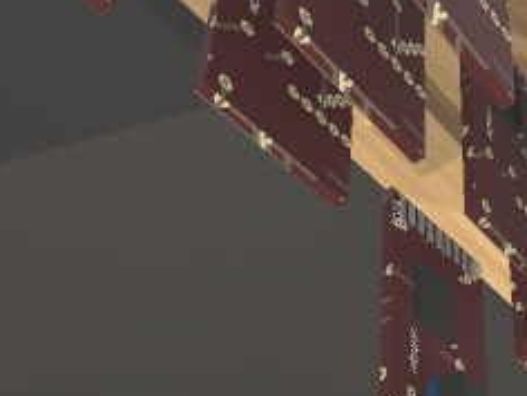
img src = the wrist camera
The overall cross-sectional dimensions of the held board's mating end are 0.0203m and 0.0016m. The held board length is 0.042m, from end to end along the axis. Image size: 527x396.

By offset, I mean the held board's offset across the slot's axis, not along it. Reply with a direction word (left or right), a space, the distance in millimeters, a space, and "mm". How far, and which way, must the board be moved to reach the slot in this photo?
right 1.0 mm
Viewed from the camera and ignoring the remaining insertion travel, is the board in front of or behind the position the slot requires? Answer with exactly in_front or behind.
in_front
